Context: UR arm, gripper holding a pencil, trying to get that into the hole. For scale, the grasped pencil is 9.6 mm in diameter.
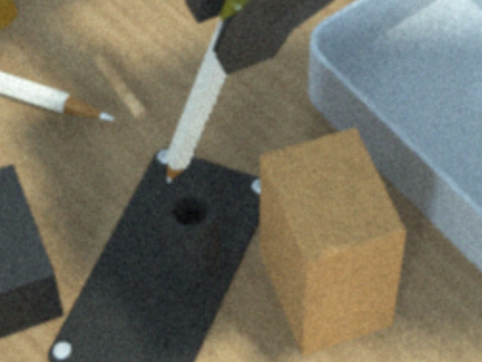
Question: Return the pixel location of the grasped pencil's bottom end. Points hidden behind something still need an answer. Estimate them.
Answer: (169, 180)
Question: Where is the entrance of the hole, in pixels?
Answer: (190, 209)
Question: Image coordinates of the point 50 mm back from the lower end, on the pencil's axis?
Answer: (191, 126)
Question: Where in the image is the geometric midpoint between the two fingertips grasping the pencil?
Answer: (229, 28)
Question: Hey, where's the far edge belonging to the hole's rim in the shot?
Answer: (189, 195)
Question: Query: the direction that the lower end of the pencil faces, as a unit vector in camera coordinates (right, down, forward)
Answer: [-0.36, 0.44, 0.82]
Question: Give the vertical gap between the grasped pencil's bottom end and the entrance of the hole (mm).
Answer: 2.7 mm
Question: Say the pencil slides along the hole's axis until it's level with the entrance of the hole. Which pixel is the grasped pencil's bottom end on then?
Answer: (169, 184)
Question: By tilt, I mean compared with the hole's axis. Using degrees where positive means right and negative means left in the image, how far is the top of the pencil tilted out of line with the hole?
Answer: 11°
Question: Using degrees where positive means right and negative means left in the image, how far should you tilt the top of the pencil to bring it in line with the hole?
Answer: -11°
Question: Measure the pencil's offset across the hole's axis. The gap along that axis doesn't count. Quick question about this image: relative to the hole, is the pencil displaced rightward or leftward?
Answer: It's displaced leftward.
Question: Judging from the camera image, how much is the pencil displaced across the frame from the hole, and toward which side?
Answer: 7.0 mm toward the left
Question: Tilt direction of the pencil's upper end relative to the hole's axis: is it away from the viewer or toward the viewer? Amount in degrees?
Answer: Toward, 11°
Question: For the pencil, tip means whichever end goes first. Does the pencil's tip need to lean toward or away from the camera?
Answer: It needs to lean toward the camera.
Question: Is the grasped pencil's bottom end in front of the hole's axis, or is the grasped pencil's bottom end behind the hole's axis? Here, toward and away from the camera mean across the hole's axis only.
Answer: Behind
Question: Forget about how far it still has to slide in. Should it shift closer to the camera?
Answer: Yes
